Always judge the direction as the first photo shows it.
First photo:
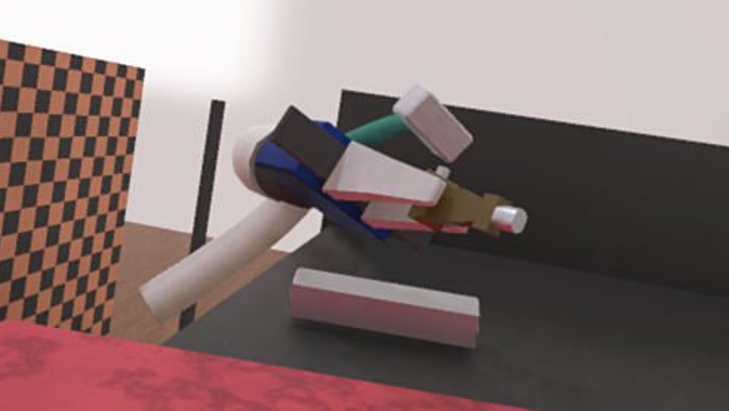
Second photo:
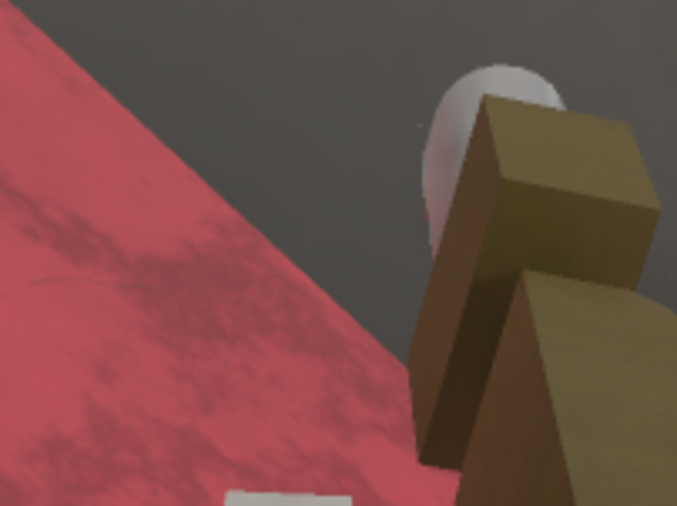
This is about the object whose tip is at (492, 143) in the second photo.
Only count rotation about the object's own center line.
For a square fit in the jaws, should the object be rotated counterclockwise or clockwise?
clockwise

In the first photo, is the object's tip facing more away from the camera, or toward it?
toward

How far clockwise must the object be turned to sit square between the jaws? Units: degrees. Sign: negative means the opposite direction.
9
